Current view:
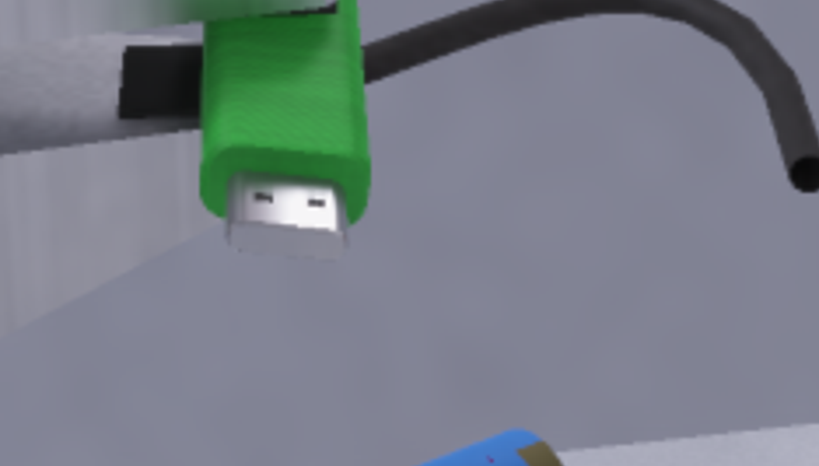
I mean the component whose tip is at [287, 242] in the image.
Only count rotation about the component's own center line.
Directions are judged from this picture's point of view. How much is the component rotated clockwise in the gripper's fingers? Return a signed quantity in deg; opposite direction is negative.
9
